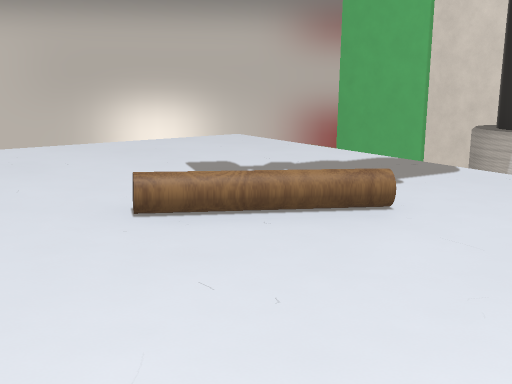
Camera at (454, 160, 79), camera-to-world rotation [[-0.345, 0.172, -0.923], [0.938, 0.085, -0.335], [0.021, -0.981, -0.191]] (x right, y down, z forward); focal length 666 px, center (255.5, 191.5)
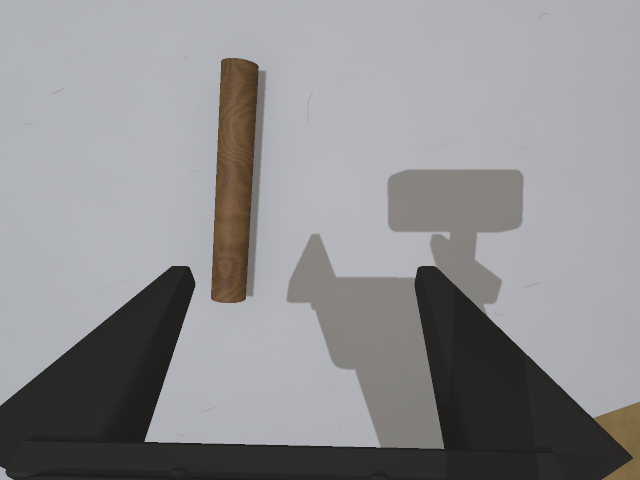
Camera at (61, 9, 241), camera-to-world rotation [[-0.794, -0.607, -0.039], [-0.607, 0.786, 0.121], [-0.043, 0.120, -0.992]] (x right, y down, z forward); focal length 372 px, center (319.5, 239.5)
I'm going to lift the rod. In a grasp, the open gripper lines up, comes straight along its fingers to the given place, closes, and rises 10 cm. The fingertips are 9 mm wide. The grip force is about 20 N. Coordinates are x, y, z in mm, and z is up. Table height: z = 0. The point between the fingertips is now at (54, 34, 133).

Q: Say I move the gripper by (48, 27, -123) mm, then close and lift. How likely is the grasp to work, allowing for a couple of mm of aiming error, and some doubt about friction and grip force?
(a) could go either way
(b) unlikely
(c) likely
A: c
